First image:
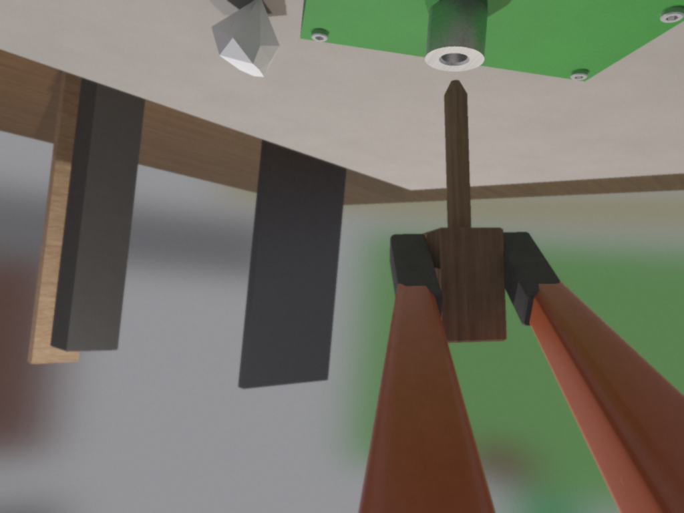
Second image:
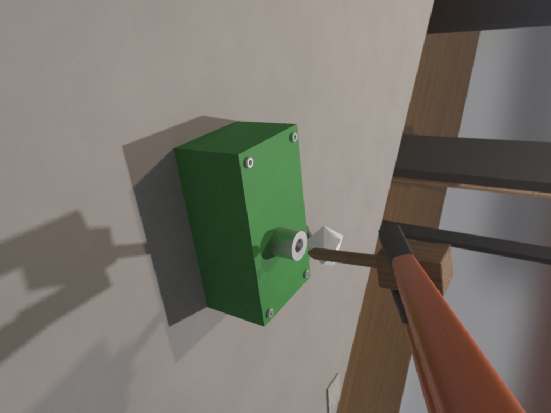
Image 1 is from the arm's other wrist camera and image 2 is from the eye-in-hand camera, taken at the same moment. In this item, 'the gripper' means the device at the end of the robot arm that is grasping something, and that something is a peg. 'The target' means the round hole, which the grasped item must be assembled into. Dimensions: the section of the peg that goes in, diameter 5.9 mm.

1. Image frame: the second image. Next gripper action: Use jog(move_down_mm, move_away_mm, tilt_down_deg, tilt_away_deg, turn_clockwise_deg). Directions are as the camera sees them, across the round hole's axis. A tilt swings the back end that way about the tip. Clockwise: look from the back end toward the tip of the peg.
jog(-2.2, 2.5, 5, 4, 0)
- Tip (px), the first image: (455,81)
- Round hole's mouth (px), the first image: (454,59)
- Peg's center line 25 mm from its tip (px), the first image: (458,178)
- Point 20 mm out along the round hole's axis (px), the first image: (448,134)
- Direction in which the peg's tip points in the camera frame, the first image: [-0.02, -1.00, 0.05]
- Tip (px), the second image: (308,252)
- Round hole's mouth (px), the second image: (299,245)
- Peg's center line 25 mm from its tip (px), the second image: (355,258)
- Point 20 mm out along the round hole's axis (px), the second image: (335,253)
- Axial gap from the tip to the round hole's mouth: 7 mm
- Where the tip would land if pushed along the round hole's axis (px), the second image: (296,249)
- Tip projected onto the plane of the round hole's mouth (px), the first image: (457,54)
